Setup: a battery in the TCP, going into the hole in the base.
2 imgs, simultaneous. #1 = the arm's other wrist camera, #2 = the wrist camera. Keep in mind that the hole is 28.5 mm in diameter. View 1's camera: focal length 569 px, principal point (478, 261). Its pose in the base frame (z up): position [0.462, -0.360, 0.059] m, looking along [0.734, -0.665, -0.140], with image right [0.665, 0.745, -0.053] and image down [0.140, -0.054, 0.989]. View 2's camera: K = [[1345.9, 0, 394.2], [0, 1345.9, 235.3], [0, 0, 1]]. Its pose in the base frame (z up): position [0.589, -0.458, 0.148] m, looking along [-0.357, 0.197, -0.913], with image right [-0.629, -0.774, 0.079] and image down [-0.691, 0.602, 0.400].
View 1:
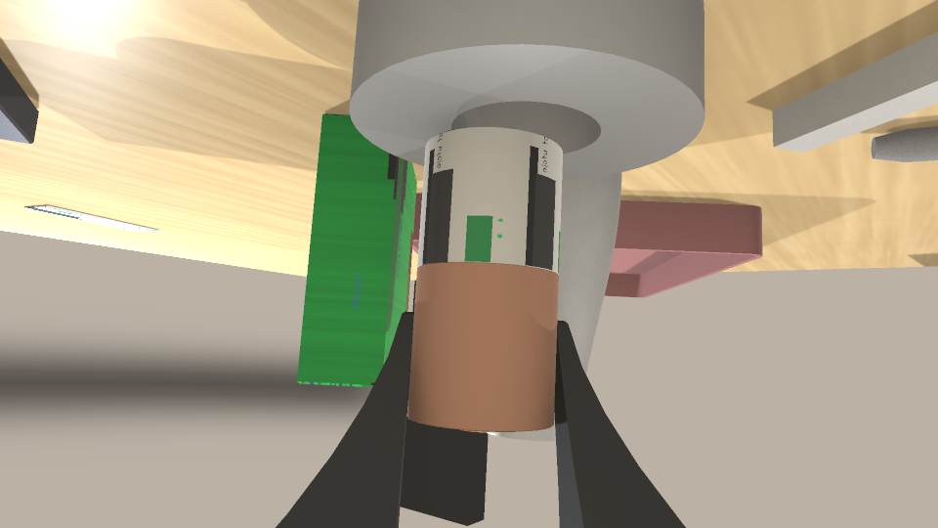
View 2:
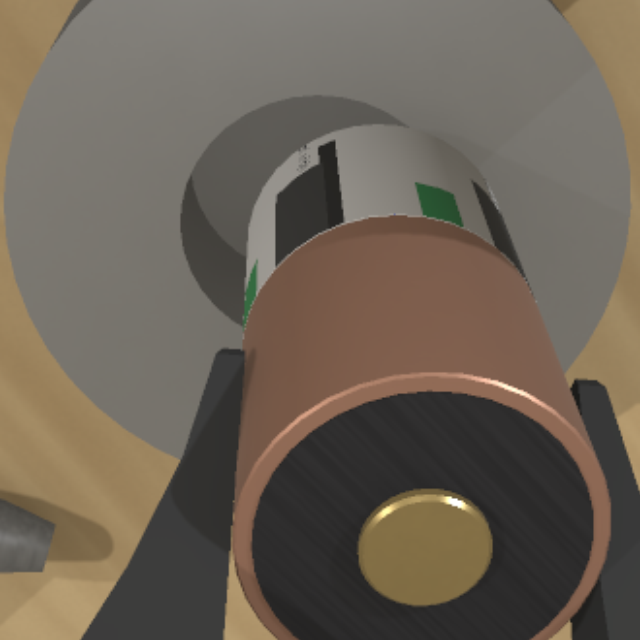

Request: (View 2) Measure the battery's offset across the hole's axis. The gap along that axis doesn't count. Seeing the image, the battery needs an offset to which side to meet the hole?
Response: The left
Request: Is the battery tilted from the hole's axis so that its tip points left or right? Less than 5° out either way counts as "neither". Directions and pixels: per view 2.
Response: neither
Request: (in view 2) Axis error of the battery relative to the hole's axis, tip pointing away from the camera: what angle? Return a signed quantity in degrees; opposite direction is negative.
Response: 0
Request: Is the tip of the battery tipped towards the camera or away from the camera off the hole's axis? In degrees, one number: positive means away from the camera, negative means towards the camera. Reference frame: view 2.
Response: 0
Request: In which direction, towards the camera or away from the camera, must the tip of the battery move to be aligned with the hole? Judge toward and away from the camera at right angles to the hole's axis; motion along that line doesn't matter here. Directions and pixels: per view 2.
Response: Towards
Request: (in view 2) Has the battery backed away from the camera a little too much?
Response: Yes
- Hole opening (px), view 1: (525, 132)
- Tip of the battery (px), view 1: (494, 150)
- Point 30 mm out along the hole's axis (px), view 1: (518, 288)
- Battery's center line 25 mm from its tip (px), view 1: (487, 281)
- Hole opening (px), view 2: (318, 226)
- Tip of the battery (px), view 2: (375, 244)
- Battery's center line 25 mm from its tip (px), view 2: (395, 363)
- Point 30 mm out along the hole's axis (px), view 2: (327, 366)
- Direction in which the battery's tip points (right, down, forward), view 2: [-0.08, -0.40, 0.91]
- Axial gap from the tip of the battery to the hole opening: 0.40 cm
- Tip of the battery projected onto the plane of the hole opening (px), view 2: (373, 228)
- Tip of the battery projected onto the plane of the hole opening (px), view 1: (495, 130)
